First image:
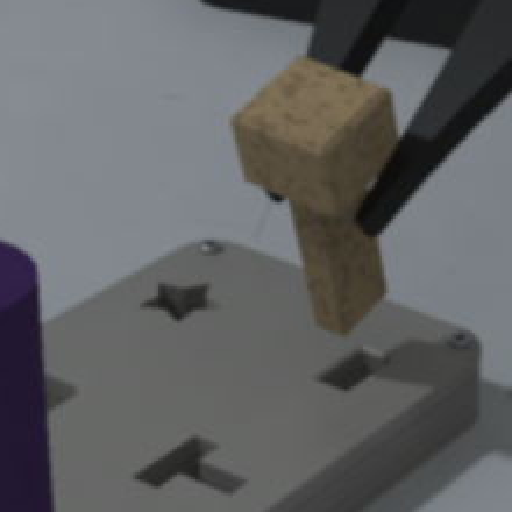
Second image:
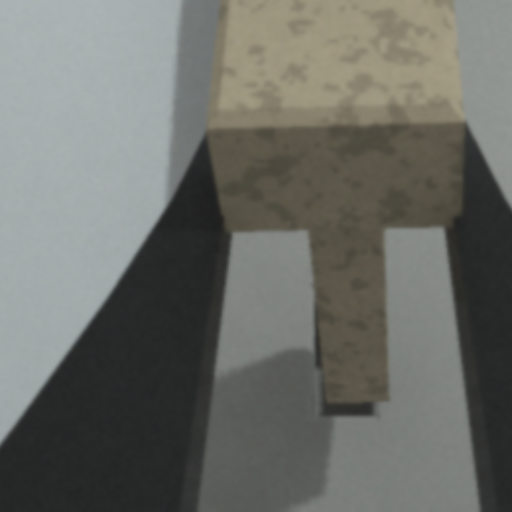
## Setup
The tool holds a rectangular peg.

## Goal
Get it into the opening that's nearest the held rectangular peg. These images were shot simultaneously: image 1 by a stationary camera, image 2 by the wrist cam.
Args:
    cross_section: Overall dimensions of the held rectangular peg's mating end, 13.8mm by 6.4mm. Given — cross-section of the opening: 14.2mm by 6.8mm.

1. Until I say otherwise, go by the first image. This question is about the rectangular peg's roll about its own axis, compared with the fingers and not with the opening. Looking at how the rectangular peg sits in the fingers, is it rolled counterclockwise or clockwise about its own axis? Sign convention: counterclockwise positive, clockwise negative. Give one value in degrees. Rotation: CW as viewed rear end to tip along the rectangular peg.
0
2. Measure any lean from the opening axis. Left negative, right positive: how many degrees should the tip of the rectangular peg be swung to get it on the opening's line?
-8°
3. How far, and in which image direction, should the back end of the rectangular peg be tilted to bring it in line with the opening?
8° to the right
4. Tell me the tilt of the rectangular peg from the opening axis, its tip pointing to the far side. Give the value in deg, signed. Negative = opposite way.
15
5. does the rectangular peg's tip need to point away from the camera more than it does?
no
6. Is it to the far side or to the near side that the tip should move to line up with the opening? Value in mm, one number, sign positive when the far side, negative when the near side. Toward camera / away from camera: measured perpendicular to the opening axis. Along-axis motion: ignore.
-2.4
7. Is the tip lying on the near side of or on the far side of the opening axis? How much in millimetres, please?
2.4 mm to the far side
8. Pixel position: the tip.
x=352, y=309
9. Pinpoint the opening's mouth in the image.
x=354, y=368
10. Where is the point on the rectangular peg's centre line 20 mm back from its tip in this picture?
x=336, y=228
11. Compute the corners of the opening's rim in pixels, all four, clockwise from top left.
x=316, y=377, x=362, y=347, x=391, y=358, x=346, y=389
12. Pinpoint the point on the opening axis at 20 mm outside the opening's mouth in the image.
x=352, y=273
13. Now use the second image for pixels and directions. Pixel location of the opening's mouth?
x=343, y=350
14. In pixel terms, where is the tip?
x=357, y=342
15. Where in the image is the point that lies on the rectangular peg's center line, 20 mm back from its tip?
x=350, y=232
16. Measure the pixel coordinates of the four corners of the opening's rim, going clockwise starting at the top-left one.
x=313, y=288, x=371, y=288, x=374, y=415, x=312, y=415
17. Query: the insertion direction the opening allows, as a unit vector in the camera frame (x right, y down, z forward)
[0.00, 0.53, 0.85]
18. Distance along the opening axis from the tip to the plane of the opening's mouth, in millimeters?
11.1 mm
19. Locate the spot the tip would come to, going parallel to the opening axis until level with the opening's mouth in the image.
x=356, y=366
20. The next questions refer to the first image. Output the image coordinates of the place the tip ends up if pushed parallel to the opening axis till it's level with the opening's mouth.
x=353, y=361
